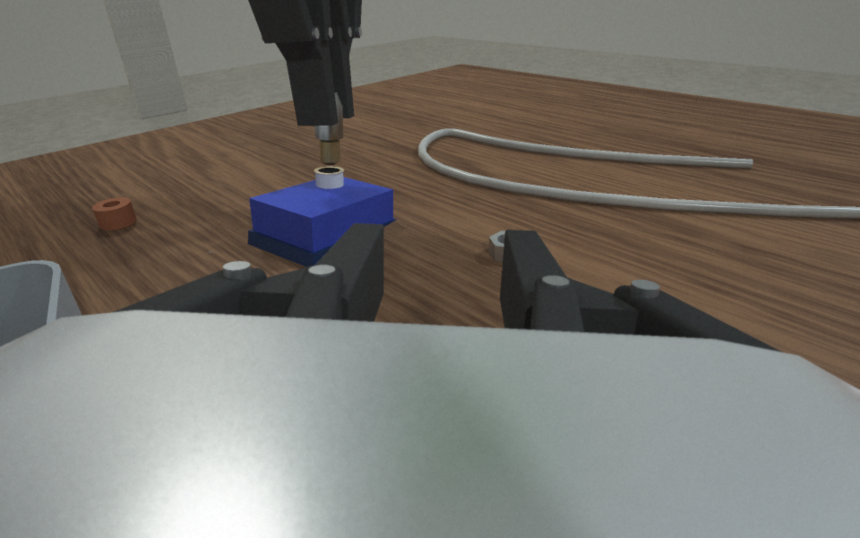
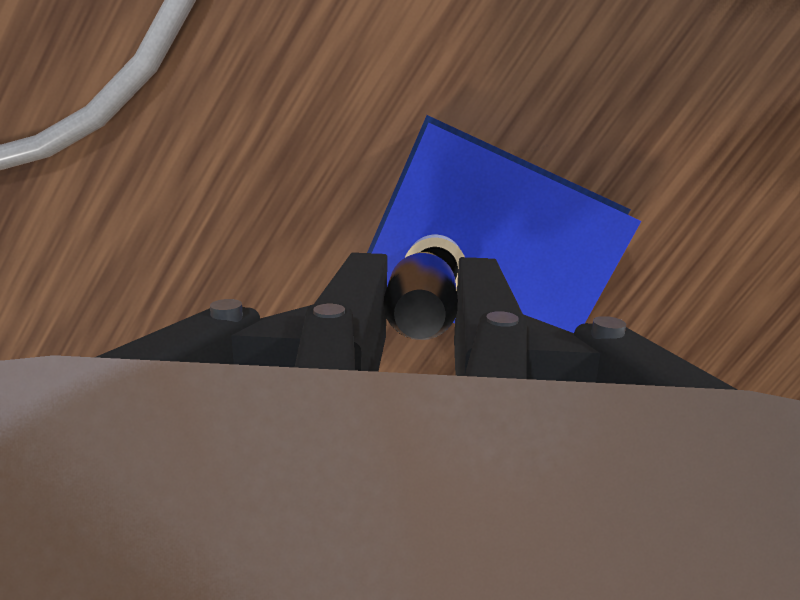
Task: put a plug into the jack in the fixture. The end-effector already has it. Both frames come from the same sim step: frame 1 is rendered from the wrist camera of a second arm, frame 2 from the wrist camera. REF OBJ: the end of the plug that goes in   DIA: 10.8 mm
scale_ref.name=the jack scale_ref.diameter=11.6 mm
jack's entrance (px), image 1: (329, 170)
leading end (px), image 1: (330, 163)
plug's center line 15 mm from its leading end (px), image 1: (329, 135)
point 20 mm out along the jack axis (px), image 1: (327, 132)
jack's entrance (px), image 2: (434, 269)
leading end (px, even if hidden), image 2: (423, 272)
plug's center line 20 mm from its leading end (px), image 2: (421, 292)
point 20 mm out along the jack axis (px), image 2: (434, 289)
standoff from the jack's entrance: 3 mm
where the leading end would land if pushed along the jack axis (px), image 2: (423, 269)
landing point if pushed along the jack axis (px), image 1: (330, 169)

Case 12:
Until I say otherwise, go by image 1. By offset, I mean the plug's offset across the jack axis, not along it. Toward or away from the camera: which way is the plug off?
Away from the camera

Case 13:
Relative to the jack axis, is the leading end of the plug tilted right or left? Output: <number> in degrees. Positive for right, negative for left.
0

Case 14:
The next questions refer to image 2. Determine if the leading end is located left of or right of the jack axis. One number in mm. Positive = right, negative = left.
-3

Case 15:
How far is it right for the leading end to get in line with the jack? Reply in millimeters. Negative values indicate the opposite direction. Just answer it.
3
